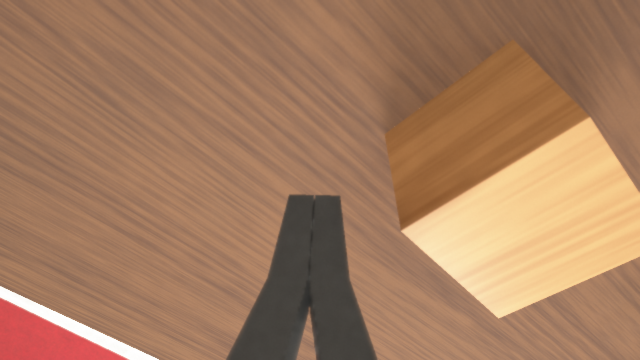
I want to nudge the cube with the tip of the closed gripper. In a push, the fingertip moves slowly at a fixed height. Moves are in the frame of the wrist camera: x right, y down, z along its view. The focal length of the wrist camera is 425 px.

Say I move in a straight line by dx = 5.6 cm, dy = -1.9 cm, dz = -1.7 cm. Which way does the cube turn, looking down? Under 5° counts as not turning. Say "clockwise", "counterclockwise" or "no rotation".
clockwise

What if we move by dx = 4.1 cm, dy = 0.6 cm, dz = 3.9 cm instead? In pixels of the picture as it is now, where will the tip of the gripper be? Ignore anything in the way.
(426, 218)

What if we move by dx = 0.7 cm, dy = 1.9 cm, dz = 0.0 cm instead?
(339, 278)
